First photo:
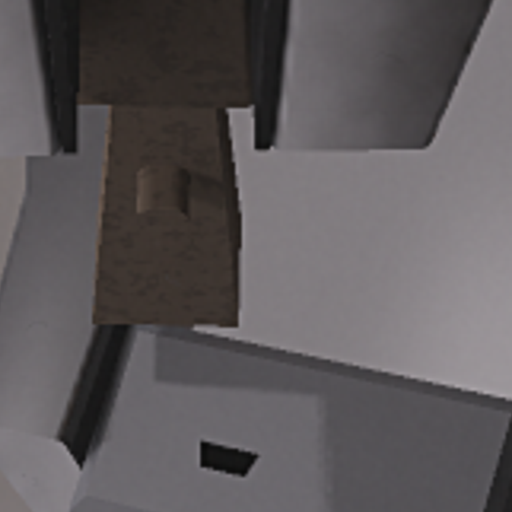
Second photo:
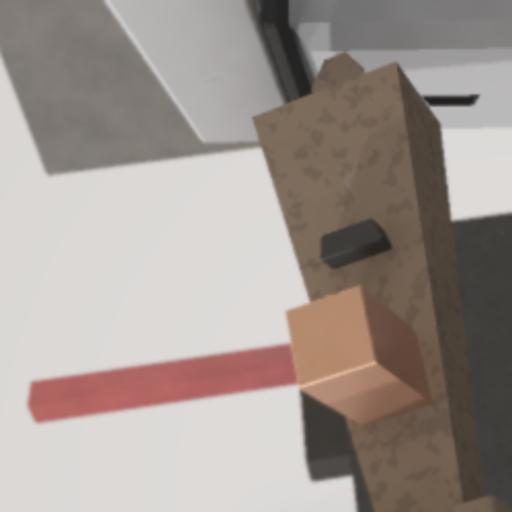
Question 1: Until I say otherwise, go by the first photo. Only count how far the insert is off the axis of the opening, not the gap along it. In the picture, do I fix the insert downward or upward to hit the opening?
Fix it downward in the picture.
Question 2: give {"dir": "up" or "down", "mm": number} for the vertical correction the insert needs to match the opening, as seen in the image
{"dir": "down", "mm": 13}
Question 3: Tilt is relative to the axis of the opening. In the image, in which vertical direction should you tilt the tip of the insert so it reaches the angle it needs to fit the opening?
Up
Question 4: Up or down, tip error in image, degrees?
Down 3°
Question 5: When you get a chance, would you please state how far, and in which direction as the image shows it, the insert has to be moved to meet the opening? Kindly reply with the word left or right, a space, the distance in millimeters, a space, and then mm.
right 4 mm
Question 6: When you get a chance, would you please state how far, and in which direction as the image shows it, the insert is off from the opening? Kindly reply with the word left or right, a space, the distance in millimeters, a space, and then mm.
left 4 mm
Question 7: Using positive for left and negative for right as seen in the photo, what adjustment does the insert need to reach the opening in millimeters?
-4 mm
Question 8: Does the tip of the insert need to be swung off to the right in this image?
Yes.
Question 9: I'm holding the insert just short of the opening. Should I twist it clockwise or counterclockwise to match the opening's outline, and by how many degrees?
Clockwise, 16 degrees.
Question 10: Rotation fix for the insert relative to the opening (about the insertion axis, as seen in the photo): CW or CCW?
CW
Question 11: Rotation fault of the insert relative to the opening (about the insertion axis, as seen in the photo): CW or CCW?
CCW
